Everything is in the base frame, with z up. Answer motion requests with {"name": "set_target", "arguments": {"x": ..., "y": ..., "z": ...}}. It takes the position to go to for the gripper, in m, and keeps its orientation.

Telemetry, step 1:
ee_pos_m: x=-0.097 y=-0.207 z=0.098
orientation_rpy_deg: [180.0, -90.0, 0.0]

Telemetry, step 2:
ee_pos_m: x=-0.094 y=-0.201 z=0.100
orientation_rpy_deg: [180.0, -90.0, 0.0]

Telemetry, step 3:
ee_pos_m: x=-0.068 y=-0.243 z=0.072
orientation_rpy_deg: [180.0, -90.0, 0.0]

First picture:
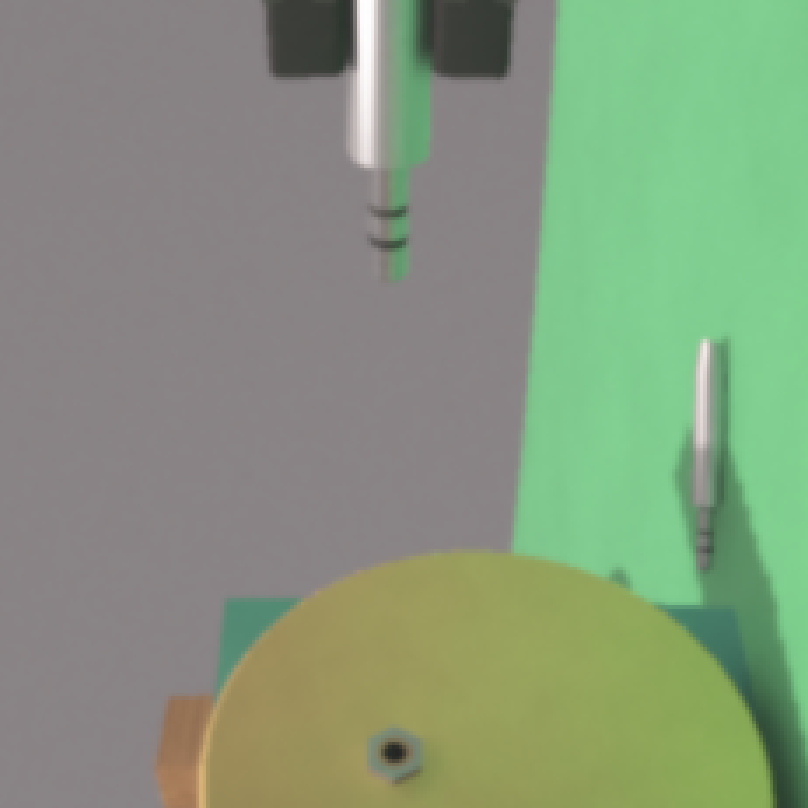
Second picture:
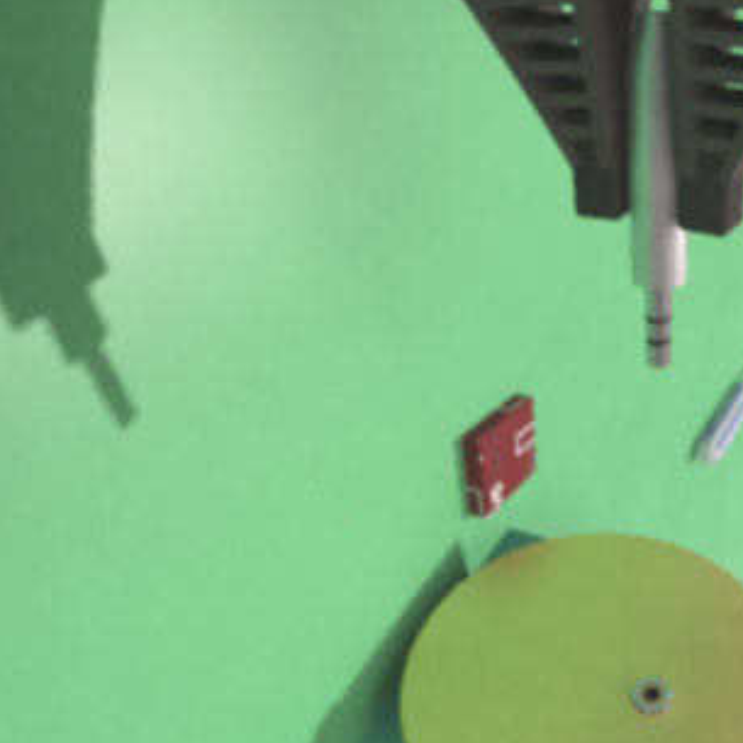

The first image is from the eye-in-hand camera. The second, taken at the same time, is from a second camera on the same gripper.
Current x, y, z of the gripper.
x=-0.068 y=-0.243 z=0.072
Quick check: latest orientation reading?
[180.0, -90.0, 0.0]
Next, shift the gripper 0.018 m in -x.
{"name": "set_target", "arguments": {"x": -0.086, "y": -0.243, "z": 0.072}}
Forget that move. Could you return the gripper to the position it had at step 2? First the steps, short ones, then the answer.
Now at x=-0.068 y=-0.243 z=0.072
Move by x=-0.026 y=0.042 z=0.028
x: -0.068 - 0.026 = -0.094
y: -0.243 + 0.042 = -0.201
z: 0.072 + 0.028 = 0.100
Final answer: {"name": "set_target", "arguments": {"x": -0.094, "y": -0.201, "z": 0.100}}
